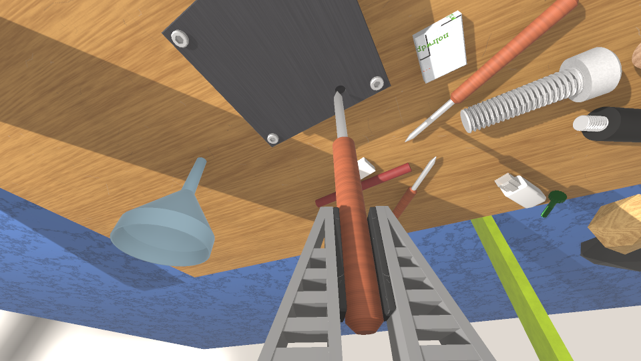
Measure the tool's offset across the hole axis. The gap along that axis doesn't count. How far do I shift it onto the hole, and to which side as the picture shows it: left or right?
2 mm to the right
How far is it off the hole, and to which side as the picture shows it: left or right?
2 mm to the left
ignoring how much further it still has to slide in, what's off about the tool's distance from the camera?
it's too close
